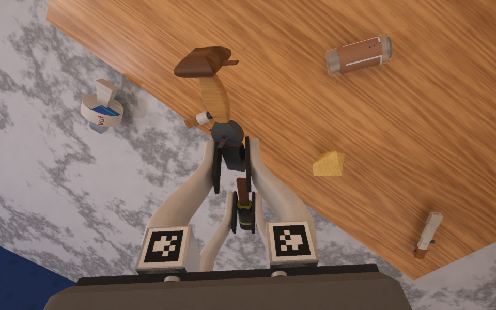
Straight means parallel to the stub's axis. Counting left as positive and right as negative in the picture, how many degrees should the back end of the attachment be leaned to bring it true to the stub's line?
-8°
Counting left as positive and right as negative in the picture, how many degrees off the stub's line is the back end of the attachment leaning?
8°
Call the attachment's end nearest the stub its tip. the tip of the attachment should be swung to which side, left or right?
left
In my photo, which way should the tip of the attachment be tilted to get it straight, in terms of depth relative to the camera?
Away from the camera
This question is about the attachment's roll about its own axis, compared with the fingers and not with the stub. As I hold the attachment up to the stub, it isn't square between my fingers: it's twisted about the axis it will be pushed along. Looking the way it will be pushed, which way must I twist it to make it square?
Counterclockwise
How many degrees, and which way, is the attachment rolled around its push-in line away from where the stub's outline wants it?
14° clockwise.
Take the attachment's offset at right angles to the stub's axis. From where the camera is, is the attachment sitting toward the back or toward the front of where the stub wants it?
front
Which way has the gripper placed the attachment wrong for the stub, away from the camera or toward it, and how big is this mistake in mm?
Toward the camera, 6.0 mm.
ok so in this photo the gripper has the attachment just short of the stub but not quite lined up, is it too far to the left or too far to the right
too far to the left
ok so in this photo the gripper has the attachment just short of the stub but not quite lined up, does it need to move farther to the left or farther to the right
farther to the right
